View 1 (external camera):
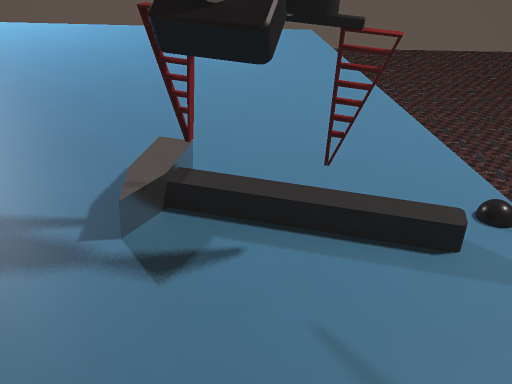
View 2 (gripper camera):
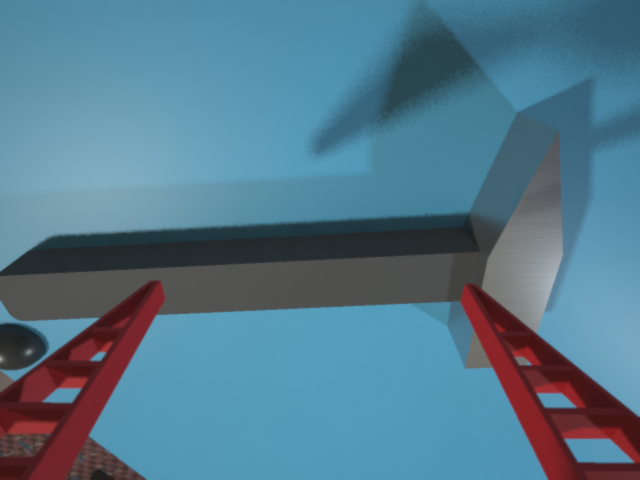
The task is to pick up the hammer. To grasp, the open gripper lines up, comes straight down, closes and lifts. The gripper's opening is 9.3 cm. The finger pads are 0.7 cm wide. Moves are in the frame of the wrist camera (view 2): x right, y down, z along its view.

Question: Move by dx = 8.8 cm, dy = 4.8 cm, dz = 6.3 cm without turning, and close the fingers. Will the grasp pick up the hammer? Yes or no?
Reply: No

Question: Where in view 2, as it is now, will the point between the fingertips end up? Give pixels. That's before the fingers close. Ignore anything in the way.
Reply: (497, 372)

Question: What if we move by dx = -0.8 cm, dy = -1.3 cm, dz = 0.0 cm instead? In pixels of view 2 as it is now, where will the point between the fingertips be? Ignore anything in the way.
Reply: (288, 249)

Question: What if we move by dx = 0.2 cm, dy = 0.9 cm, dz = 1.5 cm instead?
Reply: (319, 312)

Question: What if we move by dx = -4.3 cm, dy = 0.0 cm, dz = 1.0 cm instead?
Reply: (188, 287)

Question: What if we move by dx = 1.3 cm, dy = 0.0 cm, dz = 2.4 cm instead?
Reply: (348, 282)

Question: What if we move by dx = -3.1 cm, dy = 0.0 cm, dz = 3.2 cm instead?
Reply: (238, 280)

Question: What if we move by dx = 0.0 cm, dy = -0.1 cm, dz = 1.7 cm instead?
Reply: (313, 282)

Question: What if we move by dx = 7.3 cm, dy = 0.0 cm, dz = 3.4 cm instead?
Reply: (494, 279)
